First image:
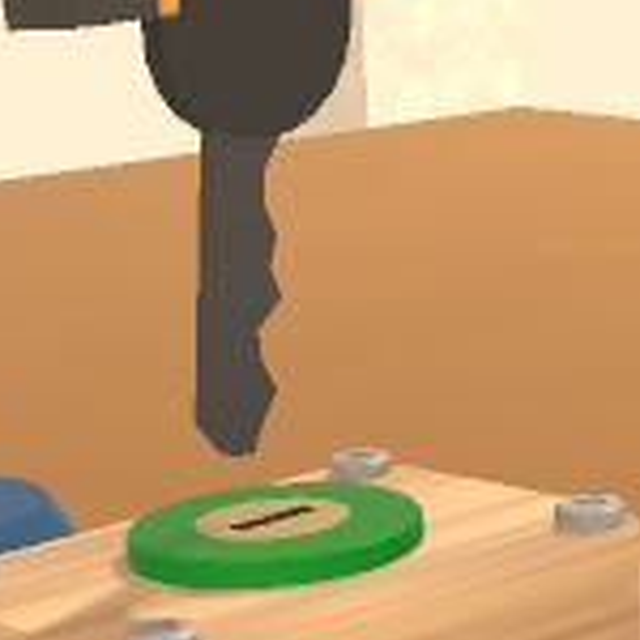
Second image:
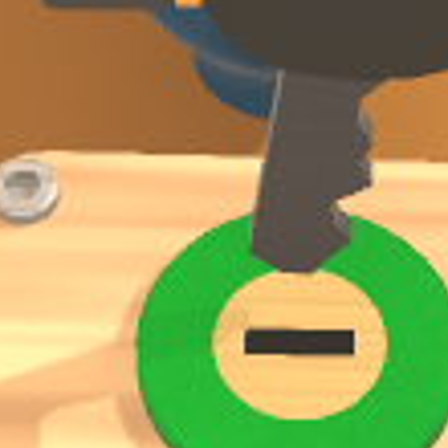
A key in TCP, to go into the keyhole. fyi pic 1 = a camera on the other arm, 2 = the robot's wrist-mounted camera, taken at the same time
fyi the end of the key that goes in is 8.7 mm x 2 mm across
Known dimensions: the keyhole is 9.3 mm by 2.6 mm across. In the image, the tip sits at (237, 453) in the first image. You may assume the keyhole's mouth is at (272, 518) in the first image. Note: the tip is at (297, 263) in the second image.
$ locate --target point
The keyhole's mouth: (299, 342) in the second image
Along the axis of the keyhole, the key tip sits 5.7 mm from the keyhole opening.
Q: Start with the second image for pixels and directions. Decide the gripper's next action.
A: Swing the key's top 7° left, pivoting on its tip. Shift the key 4.4 mm towards the camera. Then push it straight in.
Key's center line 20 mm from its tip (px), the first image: (242, 234)
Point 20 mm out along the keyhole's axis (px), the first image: (255, 303)
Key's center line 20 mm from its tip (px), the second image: (329, 130)
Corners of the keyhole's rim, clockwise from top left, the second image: (245, 327), (354, 330), (354, 357), (244, 354)
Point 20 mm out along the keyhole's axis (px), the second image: (301, 214)
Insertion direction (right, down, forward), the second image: [0.00, 0.49, 0.87]
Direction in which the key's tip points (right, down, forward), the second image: [-0.11, 0.46, 0.88]
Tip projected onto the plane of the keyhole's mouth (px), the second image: (296, 298)
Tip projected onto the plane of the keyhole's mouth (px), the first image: (241, 512)

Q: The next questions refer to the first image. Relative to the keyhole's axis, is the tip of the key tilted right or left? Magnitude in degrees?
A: 6° left

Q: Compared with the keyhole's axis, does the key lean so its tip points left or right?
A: Left
